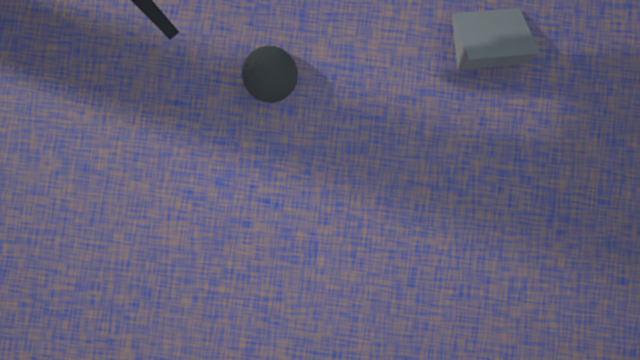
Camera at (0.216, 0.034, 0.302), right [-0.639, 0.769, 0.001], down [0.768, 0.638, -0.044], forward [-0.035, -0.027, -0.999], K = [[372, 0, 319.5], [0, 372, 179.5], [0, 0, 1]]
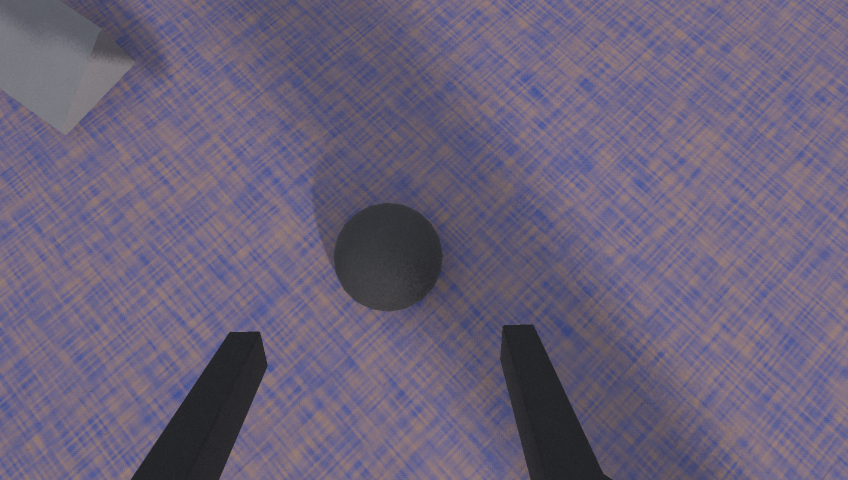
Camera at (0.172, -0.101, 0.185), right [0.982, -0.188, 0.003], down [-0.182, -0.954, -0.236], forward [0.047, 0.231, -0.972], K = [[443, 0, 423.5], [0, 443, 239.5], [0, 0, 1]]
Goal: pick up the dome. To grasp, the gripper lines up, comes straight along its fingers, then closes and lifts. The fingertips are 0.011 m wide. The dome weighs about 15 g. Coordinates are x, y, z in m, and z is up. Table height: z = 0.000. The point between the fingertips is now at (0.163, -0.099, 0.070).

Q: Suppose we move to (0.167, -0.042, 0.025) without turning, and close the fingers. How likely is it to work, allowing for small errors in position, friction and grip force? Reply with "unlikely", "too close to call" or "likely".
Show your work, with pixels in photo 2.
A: Open fingertips: (300, 195) and (457, 191)
Their height above the table: 0.025 m
Way in: clear.
Between the pads: nothing. They close 0.003 m to the side of it.
Answer: unlikely

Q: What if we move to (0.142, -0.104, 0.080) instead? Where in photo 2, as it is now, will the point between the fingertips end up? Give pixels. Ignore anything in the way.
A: (294, 387)

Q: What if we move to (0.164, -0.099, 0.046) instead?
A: (393, 346)

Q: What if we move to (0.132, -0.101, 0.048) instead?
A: (290, 374)

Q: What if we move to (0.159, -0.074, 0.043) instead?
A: (366, 273)

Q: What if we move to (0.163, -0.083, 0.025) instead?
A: (386, 303)

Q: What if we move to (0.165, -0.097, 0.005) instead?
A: (402, 340)

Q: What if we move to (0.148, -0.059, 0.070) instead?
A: (305, 208)
